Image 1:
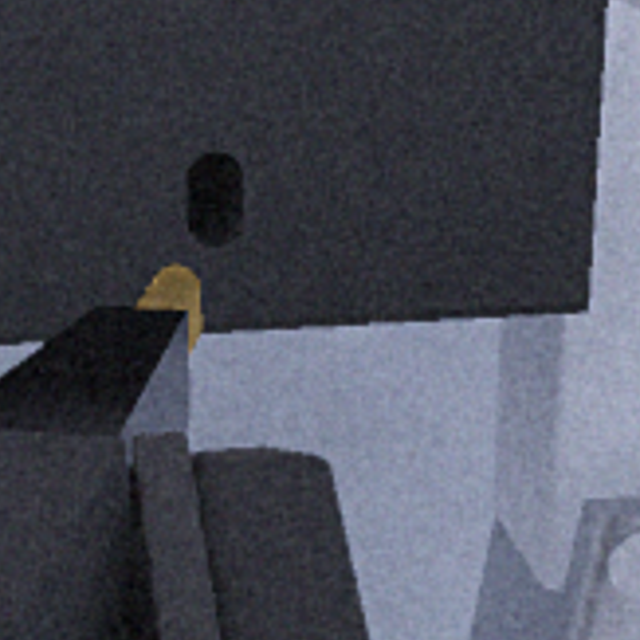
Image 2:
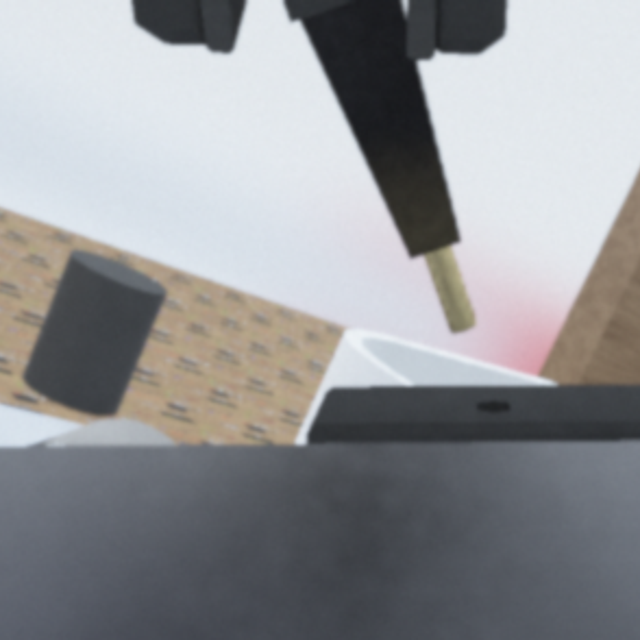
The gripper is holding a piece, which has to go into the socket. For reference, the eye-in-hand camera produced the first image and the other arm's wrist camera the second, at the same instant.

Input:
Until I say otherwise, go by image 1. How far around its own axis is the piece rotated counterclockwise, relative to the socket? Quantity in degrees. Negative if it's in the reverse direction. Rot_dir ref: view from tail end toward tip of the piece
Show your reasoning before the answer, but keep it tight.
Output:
Across its tip, its midline runs from [155, 305] to [202, 307]
Matched to the socket, that would run from [155, 305] to [202, 307]
So it's rolled about 0°
Final answer: 0

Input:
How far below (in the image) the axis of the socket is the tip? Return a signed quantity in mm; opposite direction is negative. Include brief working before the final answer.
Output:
Tip at [178, 306], socket at [215, 200]
Gap along the axis ≈ 7.8 mm
Pushed straight in, it lands at [165, 270]
Its miss has a component of 70.4 px down in the image
Scale that way ≈ 18.24 px/mm
Offset = 70.4 / 18.24 = 3.9 mm
Final answer: 3.9

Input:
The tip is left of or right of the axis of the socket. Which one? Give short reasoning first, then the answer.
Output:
Tip at [178, 306], socket at [215, 200]
Gap along the axis ≈ 7.8 mm
Pushed straight in, it lands at [165, 270]
Its miss has a component of 46.2 px left
Scale that way ≈ 18.39 px/mm
Offset = 46.2 / 18.39 = 2.5 mm
Final answer: Left

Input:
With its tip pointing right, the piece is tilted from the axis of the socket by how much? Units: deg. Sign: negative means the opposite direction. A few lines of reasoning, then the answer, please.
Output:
Tip at [178, 306]
20 mm back along its center line: [71, 474]
If it were straight, that would be at [221, 426]
The difference has a component of 146.1 px left
At about 23.63 px/mm, that's 146.1 / 23.63 = 6.2 mm
Its tail end leans asin(6.2 / 20) = 18° that way, so its tip points right
Final answer: 18

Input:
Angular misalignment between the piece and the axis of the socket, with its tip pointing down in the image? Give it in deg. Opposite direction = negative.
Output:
-7

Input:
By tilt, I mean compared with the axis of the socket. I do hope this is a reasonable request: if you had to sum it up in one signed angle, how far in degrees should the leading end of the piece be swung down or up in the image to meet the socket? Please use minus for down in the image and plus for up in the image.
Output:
-7°
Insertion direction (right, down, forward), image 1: [0.01, -0.38, 0.92]
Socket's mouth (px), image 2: [494, 406]
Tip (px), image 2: [463, 325]
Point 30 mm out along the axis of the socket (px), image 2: [494, 54]
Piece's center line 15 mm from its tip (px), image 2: [404, 155]
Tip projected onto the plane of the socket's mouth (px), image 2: [464, 414]

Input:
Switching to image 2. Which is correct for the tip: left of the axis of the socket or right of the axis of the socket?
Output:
Left

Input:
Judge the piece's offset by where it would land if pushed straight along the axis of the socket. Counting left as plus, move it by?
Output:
-2.7 mm
